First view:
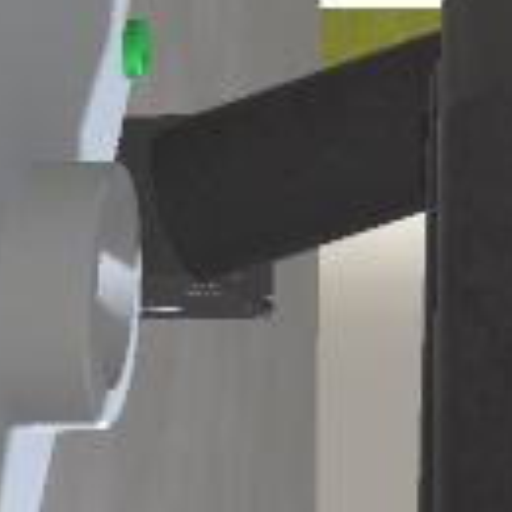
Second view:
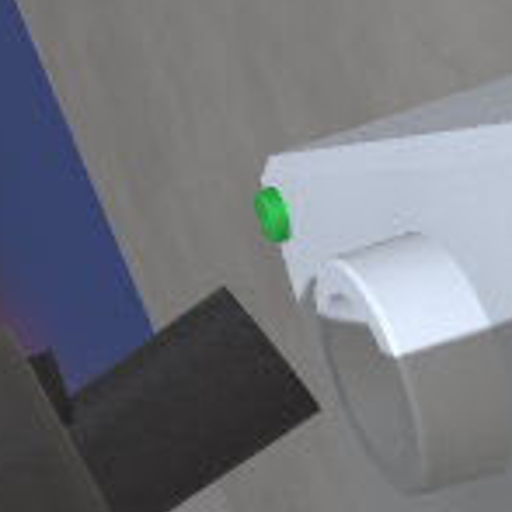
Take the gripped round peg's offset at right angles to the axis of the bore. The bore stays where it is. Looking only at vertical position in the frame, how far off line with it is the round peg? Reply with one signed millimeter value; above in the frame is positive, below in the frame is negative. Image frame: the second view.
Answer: +4 mm

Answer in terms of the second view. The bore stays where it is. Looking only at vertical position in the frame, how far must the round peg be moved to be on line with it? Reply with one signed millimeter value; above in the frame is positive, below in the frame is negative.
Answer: -4 mm

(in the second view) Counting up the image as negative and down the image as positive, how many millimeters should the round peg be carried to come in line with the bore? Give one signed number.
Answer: +4 mm

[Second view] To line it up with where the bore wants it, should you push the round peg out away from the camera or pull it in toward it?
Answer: Pull in

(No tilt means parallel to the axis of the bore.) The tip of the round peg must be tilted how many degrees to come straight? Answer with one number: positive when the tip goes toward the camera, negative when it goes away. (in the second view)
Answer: -10°

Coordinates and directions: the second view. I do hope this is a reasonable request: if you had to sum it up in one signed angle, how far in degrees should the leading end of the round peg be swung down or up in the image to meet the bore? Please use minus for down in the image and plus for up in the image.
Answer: -18°

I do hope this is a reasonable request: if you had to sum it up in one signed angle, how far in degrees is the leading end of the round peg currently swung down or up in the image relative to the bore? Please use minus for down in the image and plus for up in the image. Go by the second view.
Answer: +18°
